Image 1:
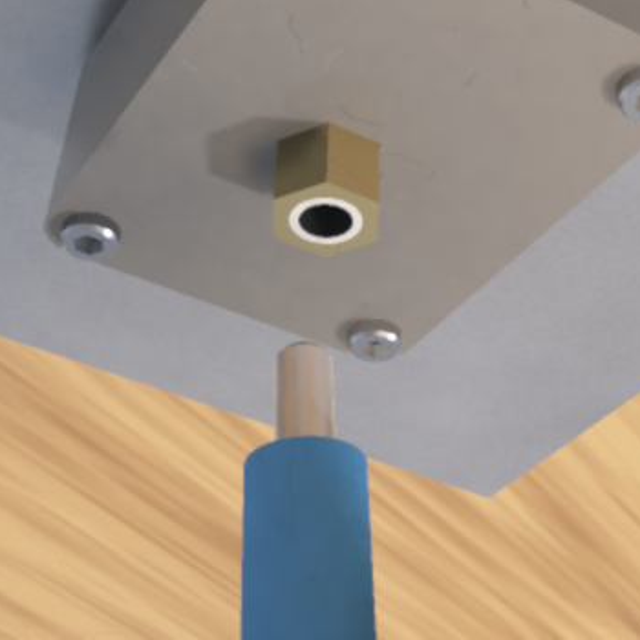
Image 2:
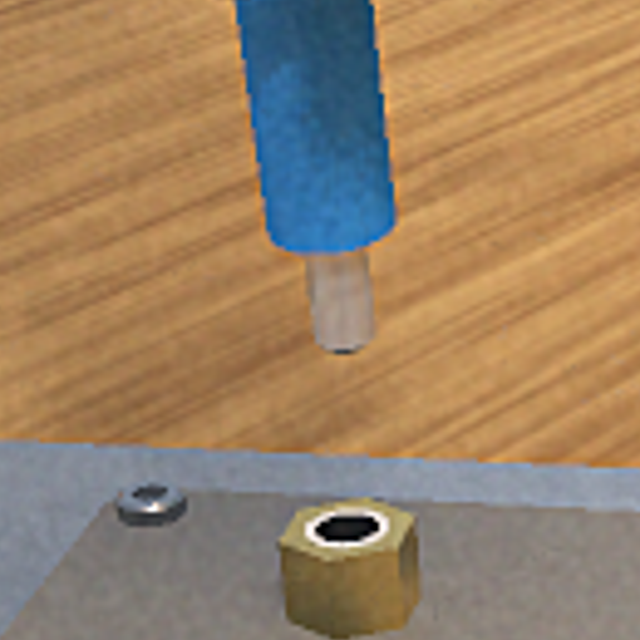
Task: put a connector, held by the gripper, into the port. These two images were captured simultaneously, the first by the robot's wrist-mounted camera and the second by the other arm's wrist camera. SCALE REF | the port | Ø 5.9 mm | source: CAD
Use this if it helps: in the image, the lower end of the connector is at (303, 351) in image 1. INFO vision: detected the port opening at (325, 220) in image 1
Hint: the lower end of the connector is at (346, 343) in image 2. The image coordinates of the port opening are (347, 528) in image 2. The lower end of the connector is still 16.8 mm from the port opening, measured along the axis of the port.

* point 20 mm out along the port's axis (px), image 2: (327, 318)
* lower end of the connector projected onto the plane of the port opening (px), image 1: (311, 209)
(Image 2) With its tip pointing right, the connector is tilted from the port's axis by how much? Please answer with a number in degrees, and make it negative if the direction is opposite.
1.8
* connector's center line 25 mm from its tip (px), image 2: (311, 65)
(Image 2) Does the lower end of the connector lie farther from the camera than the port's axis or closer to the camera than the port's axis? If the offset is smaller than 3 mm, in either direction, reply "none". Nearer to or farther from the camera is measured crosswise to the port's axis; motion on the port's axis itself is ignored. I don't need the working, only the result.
none
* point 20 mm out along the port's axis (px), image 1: (318, 394)
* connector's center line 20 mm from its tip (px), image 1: (307, 570)
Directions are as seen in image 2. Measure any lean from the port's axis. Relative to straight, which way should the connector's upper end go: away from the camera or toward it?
Its upper end should go away from the camera.
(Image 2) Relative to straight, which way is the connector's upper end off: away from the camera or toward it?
Its upper end is off toward the camera.
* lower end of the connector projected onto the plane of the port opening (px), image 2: (362, 517)
